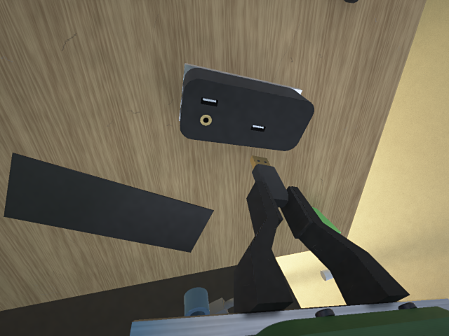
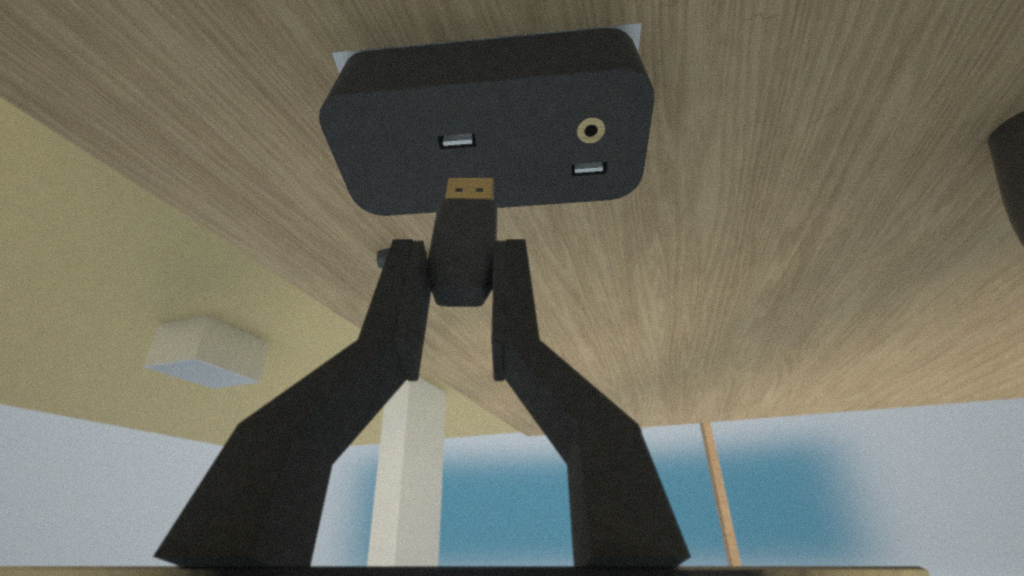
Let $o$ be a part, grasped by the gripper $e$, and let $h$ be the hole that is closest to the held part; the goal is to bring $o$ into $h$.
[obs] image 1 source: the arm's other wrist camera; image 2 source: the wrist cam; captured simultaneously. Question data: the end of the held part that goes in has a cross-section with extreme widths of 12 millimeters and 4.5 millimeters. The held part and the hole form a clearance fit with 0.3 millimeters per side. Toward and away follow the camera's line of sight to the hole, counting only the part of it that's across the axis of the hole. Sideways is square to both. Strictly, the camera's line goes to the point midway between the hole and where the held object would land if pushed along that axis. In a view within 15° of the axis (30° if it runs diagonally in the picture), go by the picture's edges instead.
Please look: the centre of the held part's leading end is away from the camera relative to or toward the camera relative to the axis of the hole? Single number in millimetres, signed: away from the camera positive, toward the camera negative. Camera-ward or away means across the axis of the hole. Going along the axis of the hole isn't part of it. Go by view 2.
-9.2
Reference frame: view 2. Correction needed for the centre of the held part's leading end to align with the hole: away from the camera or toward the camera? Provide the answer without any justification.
Away
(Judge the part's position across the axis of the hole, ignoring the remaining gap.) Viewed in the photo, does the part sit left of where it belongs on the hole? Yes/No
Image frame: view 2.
No
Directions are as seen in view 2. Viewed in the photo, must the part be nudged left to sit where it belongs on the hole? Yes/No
Yes
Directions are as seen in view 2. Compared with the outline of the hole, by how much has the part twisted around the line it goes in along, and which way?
Clockwise, 5°.
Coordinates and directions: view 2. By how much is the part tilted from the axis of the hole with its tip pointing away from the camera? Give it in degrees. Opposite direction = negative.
+1
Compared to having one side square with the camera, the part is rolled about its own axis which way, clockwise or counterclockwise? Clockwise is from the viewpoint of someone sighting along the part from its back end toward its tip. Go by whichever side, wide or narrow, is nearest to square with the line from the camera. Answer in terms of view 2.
Counterclockwise
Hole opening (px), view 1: (258, 128)
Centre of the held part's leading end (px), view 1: (258, 159)
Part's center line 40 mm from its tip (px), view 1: (277, 202)
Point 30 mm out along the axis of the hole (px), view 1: (269, 147)
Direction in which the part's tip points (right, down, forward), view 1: [-0.14, -0.64, 0.75]
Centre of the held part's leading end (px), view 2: (471, 184)
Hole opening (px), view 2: (456, 141)
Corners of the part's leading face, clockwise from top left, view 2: (448, 177), (493, 177), (493, 191), (449, 191)
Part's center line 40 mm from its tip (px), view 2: (459, 294)
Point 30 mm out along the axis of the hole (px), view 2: (448, 197)
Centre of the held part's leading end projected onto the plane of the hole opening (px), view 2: (477, 118)
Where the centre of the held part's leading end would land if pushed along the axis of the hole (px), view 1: (246, 134)
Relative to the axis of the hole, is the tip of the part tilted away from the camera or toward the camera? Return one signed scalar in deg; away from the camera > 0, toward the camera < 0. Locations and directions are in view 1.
-1
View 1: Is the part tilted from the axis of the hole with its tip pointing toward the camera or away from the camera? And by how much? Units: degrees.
Toward, 1 deg
